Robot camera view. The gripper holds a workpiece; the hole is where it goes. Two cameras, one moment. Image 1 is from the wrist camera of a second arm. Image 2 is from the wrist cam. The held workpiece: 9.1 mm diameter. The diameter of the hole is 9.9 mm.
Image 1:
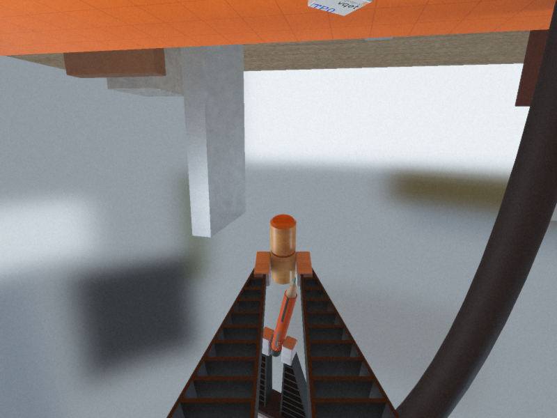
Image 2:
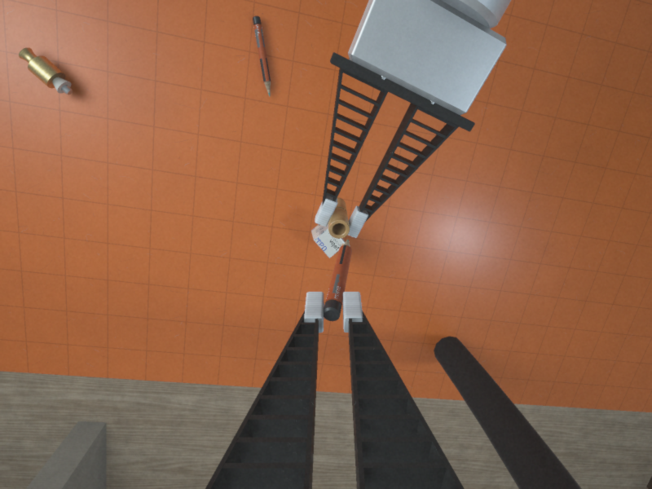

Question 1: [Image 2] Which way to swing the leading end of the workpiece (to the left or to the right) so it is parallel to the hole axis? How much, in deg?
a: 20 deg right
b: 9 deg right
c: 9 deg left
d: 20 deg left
c
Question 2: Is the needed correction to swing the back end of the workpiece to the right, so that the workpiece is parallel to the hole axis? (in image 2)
Yes
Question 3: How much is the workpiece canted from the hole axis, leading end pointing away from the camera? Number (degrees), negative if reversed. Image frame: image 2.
4
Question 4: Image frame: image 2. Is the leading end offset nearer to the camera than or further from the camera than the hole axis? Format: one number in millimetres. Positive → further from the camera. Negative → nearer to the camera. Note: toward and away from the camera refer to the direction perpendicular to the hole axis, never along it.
7.3
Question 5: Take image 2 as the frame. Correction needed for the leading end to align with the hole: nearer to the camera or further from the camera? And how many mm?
7.3 mm nearer
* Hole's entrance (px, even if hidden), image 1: [283, 276]
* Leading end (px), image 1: [295, 277]
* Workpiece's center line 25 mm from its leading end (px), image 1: [288, 302]
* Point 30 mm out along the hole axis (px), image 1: [283, 308]
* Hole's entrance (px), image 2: [339, 229]
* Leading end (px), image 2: [347, 240]
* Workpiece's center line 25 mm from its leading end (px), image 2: [344, 256]
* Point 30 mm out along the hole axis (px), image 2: [341, 251]
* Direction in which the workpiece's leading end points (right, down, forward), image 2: [0.14, -0.47, 0.87]
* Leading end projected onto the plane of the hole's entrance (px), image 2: [347, 237]
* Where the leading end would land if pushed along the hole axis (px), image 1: [295, 272]
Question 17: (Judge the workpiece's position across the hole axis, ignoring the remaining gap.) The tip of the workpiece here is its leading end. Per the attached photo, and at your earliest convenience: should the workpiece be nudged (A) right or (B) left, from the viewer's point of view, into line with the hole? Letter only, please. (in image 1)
B
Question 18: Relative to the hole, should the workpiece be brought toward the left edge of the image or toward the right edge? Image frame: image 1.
It should be brought toward the left edge.
